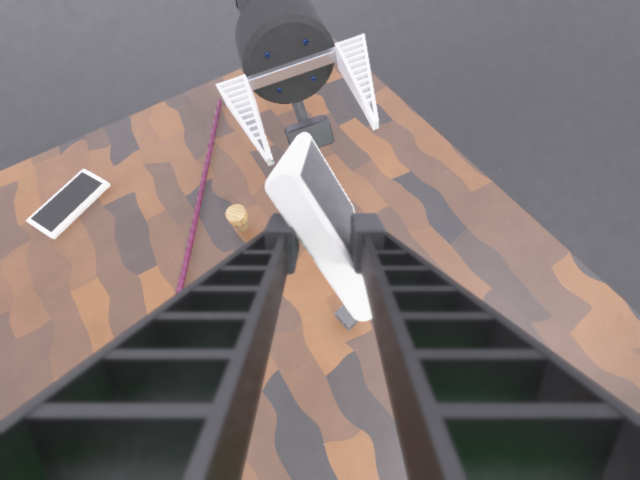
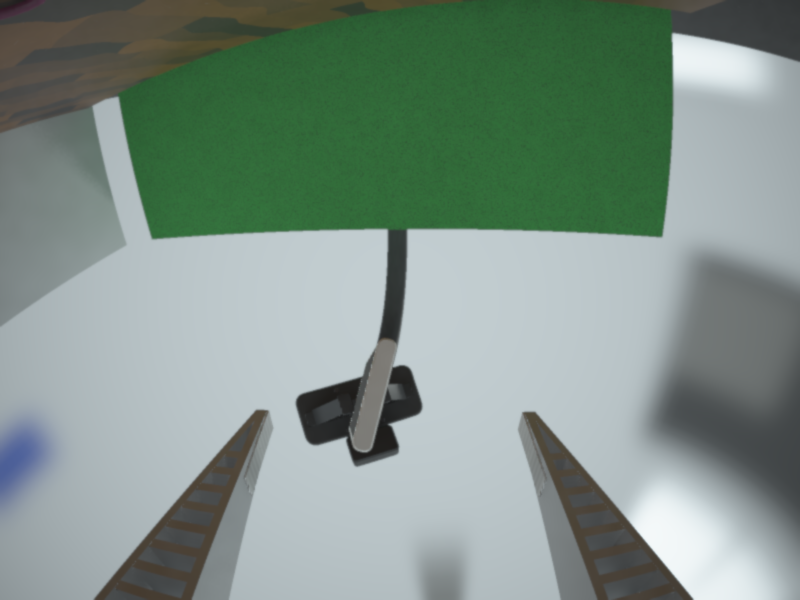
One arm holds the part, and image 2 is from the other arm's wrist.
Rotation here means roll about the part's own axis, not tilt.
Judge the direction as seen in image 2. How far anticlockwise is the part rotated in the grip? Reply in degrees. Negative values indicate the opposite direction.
-31

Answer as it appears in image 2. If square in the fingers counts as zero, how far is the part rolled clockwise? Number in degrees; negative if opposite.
31

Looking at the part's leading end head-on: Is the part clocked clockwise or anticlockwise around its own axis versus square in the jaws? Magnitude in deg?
Clockwise, 31°

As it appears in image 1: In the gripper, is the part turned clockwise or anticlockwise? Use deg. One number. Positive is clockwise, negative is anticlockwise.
-31
